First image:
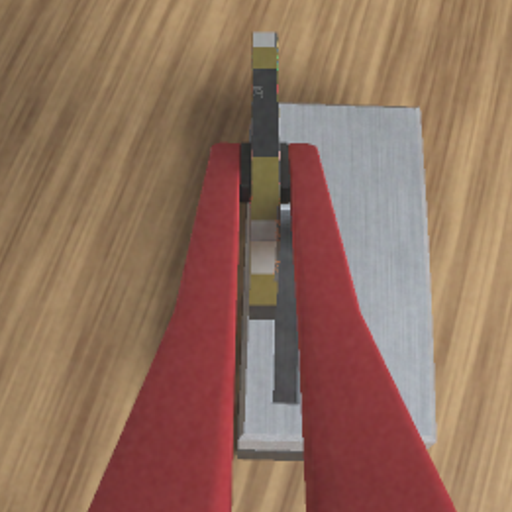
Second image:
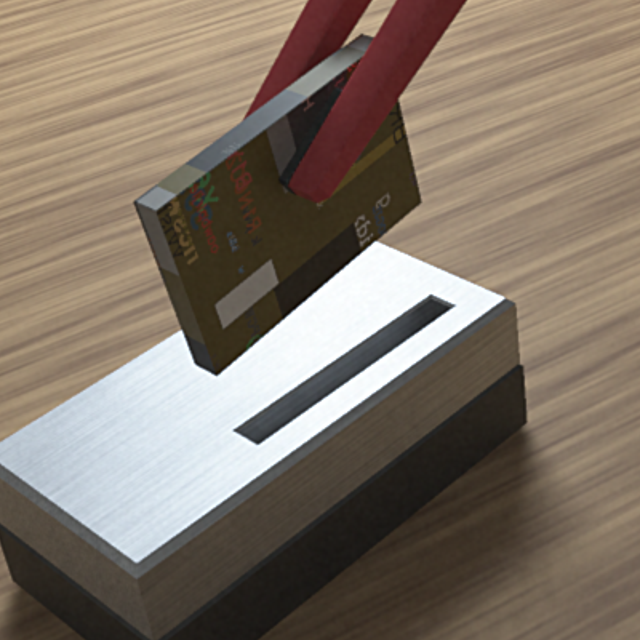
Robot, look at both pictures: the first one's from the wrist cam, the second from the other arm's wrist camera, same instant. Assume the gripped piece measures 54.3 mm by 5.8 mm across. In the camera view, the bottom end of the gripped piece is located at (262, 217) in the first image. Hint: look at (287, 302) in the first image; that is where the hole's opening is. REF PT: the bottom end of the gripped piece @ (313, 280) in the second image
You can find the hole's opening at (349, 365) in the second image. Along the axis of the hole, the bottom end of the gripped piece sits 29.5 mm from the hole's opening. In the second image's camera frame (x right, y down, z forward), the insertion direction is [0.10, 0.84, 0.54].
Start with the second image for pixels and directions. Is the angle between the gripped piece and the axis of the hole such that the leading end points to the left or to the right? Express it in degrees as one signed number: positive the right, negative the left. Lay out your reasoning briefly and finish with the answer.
Leading end at (313, 280)
30 mm back along its center line: (273, 145)
If it were straight, that would be at (290, 134)
The difference has a component of 18.0 px to the left
At about 5.94 px/mm, that's 18.0 / 5.94 = 3.0 mm
Its top leans asin(3.0 / 30) = 6° that way, so its leading end points to the right
So: 6
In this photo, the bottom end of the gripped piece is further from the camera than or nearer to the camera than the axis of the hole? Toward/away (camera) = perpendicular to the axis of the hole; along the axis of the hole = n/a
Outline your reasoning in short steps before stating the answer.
The second image: leading end at (313, 280), hole at (349, 365)
The first image: leading end at (262, 217), hole at (287, 302)
Let g be the gap along the axis, d the offset away from the second image's camera, and s the offset to the right in the second image
s ≈ -4.3 mm
In the second image it looks 15.9 mm out along the axis: 0.8 g + 0.6 d + 0.01 s = 15.9
In the first image it looks -8.6 mm across the axis (right is positive): 0.84 d - 0.54 s = -8.6
Solving: g = 29.7 mm, d = -13.0 mm
So: nearer
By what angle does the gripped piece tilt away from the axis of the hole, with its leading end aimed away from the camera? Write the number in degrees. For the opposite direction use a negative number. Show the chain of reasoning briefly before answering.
If it were straight, the gripped piece would be seen about 57° from end-on
It's seen about 52° from end-on
Its top leans 57 - 52 = 5° nearer to the camera, so its leading end points further from the camera
So: 5
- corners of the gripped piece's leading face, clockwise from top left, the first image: (251, 127), (273, 127), (275, 319), (249, 319)
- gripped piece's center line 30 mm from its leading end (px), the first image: (264, 144)
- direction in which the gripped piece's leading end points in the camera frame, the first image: [-0.02, 0.62, 0.78]
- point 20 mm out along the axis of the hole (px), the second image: (337, 281)
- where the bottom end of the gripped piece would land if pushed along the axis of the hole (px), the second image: (334, 408)
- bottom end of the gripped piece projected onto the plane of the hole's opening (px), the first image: (260, 261)
